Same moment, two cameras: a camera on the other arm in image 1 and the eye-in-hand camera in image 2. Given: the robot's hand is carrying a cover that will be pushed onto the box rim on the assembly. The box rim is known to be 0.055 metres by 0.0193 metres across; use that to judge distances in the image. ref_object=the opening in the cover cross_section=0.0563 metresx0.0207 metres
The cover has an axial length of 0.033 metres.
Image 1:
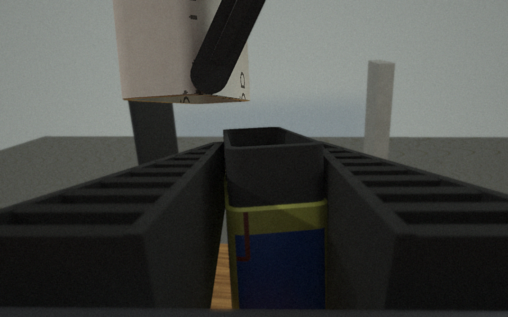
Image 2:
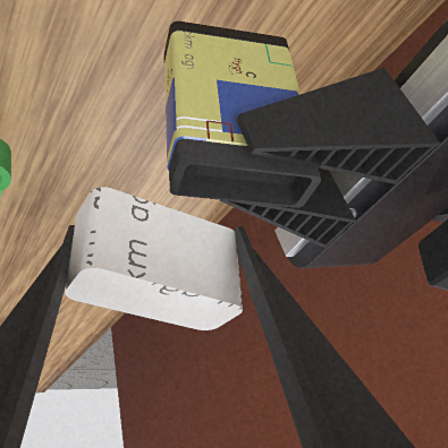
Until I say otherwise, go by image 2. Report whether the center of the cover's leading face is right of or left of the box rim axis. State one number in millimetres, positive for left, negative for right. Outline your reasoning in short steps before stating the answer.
Leading end at (157, 226), box rim at (244, 186)
Gap along the axis ≈ 10.2 mm
Pushed straight on, it lands at (157, 205)
Its miss has a component of 87.8 px left
Scale that way ≈ 2.58 px/mm
Offset = 87.8 / 2.58 = 34.0 mm
Answer: 34.0
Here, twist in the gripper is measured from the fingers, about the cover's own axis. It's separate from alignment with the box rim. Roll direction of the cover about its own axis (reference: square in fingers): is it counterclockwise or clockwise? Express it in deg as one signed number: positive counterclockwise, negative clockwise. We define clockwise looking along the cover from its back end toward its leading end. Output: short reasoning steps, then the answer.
Across its leading end, its midline runs from (83, 202) to (223, 247)
Square in the fingers, that would run from (79, 223) to (236, 228)
So it's rolled about 26° clockwise
Answer: -26
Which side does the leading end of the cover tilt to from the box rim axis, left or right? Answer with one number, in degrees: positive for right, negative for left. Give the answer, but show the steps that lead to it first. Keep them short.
Leading end at (157, 226)
30 mm back along its center line: (155, 295)
If it were straight, that would be at (158, 295)
The difference has a component of 2.4 px left
At about 2.82 px/mm, that's 2.4 / 2.82 = 0.9 mm
Its back end leans asin(0.9 / 30) = 2° that way, so its leading end points right
Answer: 2
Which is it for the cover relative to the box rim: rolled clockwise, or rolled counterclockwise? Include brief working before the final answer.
Across its leading end, its midline runs from (83, 202) to (223, 247)
Matched to the box rim, that would run from (78, 216) to (233, 235)
So it's rolled about 17° clockwise
Answer: clockwise
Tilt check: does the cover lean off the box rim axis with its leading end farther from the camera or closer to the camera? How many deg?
farther, 1°
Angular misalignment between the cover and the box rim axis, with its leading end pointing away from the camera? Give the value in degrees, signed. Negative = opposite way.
1
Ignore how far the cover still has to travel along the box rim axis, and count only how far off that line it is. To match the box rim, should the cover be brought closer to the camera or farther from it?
Closer
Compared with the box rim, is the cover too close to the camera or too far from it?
Too far
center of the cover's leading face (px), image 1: (199, 100)
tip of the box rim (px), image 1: (259, 134)
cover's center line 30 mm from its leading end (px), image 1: (193, 10)
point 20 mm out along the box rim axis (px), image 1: (256, 57)
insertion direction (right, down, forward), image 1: [0.05, 0.99, 0.16]
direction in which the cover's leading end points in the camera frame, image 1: [0.05, 0.99, 0.13]
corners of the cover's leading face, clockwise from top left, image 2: (95, 182), (241, 231), (206, 261), (72, 220)
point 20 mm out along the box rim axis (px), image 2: (250, 229)
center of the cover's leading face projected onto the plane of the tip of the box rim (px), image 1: (201, 129)
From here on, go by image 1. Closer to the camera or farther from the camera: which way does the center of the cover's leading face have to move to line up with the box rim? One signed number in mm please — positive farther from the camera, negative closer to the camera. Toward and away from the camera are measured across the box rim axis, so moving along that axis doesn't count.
-30.1
